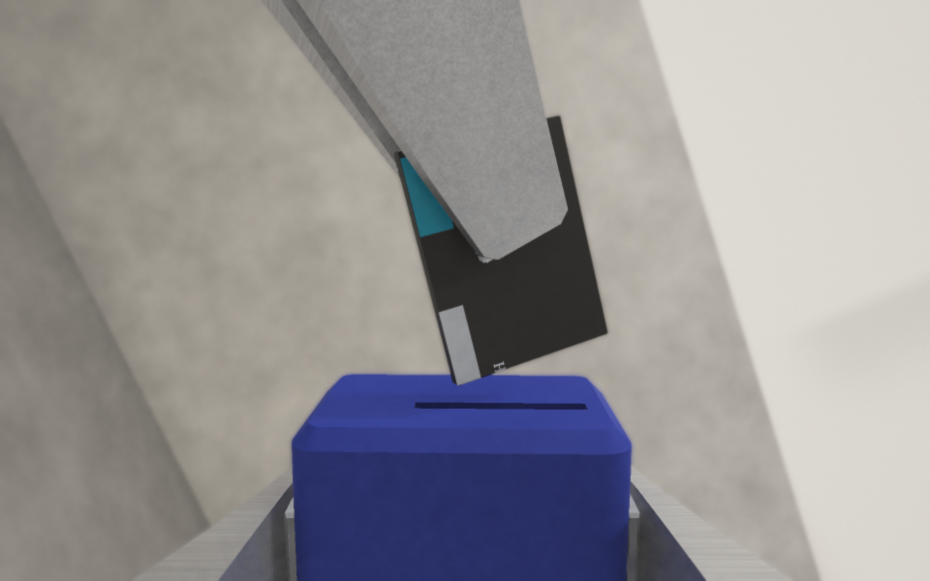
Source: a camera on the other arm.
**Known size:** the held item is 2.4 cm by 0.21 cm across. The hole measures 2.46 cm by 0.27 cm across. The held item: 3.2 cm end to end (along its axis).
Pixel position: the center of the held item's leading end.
x=533, y=358
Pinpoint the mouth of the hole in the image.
x=500, y=405
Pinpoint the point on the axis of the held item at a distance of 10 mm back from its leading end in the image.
x=516, y=290
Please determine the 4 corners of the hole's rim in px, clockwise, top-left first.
x=415, y=402, x=585, y=403, x=588, y=409, x=413, y=408
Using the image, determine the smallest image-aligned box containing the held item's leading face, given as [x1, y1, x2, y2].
[452, 332, 608, 386]
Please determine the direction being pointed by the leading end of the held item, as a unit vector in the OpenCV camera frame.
[0.24, 0.96, 0.14]
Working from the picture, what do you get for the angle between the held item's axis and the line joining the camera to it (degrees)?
75 degrees
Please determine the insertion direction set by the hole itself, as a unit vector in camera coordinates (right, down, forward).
[0.00, 0.99, 0.16]
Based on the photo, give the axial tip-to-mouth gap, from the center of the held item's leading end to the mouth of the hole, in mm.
7.1 mm
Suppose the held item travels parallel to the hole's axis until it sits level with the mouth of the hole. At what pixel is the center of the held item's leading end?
x=532, y=406
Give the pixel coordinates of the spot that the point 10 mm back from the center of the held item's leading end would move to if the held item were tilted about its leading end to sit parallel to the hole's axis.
x=534, y=288
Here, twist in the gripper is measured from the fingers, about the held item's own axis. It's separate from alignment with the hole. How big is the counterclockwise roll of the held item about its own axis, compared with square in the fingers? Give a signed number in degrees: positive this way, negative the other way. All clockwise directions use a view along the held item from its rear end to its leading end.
3
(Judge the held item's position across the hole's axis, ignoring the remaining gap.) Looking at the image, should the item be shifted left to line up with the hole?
Yes
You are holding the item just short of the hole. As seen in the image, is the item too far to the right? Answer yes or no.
Yes
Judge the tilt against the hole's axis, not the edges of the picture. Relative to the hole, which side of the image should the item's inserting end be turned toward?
Left
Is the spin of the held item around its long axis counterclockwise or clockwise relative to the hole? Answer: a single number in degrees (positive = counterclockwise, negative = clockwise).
22
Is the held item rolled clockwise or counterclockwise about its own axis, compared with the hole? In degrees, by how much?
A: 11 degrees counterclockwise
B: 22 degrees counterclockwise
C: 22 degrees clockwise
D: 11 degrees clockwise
B
